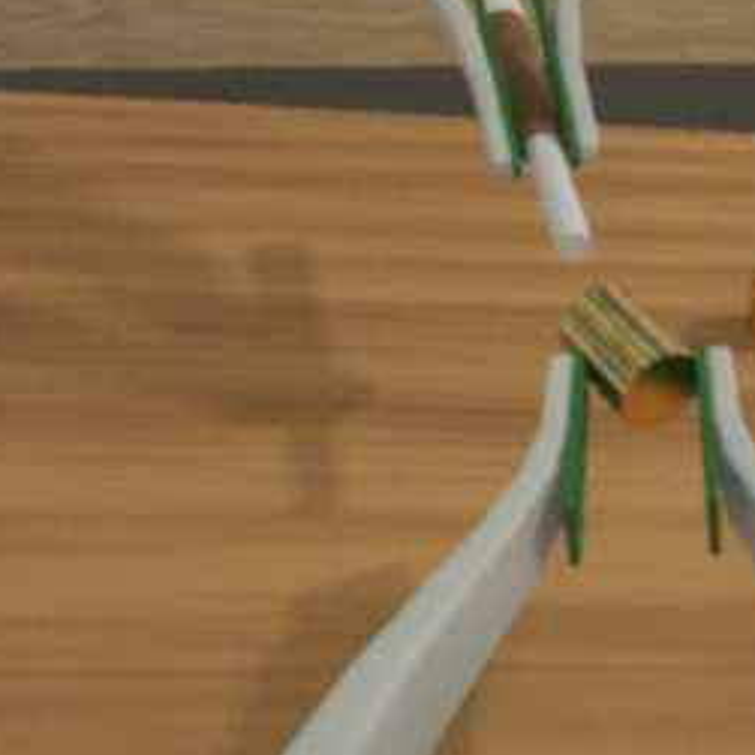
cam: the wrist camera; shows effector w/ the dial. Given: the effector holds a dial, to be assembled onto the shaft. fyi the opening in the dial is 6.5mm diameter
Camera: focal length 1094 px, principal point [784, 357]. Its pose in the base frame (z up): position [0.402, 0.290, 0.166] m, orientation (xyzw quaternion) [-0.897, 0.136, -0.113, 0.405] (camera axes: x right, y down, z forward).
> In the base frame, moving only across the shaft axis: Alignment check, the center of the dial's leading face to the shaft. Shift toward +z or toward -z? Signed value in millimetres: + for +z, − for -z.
+2.2
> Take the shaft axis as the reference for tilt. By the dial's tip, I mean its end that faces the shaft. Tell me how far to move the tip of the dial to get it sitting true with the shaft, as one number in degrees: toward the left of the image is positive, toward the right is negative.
-18°
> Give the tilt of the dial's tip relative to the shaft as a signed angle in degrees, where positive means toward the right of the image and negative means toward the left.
-18°
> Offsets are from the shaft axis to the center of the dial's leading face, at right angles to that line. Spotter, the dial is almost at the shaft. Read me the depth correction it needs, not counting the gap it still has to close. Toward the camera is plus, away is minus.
+2.2 mm
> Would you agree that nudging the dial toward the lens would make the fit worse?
No
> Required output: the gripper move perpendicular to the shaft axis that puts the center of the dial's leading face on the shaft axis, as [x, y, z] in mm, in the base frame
[-0.2, -0.2, 2.2]
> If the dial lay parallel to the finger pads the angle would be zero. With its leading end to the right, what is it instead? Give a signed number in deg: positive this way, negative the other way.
-30
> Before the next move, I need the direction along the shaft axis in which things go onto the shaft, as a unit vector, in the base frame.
[0.00, 1.00, 0.08]
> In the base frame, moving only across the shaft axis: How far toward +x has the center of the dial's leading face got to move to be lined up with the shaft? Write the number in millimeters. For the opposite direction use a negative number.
-0.2
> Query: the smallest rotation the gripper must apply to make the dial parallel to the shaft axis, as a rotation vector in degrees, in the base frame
[6, 1, -17]
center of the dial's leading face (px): [597, 323]
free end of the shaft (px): [574, 246]
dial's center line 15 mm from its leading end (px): [645, 373]
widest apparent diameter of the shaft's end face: 36 px
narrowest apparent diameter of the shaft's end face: 27 px
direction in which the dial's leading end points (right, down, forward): [-0.59, -0.54, 0.60]
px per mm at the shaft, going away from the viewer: 4.4
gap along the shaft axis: 17.5 mm
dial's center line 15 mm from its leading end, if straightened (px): [618, 388]
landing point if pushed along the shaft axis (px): [576, 256]
